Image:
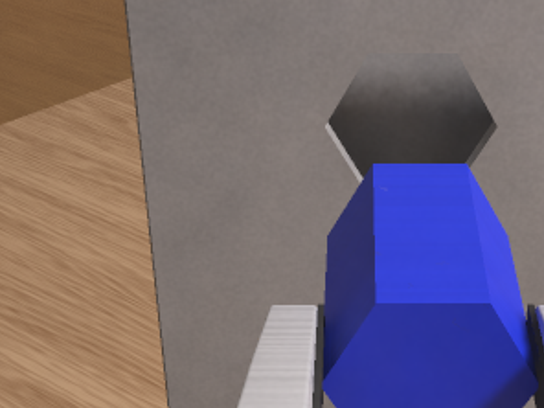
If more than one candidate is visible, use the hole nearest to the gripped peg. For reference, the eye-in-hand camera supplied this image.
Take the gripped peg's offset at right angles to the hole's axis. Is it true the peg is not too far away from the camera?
Yes
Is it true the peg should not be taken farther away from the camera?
No
